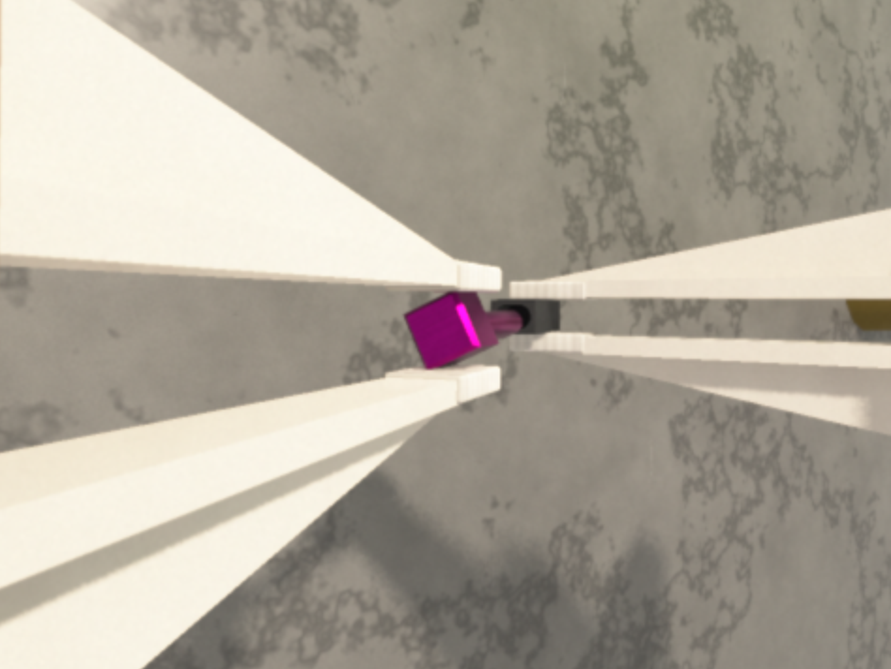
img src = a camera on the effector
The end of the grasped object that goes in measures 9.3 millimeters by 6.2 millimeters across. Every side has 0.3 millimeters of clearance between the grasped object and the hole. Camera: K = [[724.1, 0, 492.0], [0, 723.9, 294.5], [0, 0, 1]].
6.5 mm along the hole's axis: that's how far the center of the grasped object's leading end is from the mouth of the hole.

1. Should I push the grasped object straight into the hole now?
No. Swing the grasped object's tail end 5° right, pivoting on its leading end. Roll it 24° clockwise, as seen from its tail end. Move the grasped object 0.5 mm right and 2.0 mm up in the image. Then guide it straight in.
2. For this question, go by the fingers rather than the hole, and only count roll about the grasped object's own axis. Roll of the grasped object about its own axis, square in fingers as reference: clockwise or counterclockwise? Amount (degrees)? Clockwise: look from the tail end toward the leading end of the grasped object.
Counterclockwise, 25°
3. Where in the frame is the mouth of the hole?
[512, 316]
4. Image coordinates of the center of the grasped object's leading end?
[505, 324]
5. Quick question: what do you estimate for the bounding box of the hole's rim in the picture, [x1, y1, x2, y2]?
[494, 304, 530, 329]
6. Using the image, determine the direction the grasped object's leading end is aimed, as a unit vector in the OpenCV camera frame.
[0.33, 0.01, 0.94]
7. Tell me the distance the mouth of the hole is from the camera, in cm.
19.3 cm
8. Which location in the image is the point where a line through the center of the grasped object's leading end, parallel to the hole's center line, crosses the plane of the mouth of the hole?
[510, 324]
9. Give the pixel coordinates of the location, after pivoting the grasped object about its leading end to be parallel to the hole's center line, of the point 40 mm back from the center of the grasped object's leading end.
[459, 329]
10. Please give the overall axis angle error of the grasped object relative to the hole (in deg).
5°
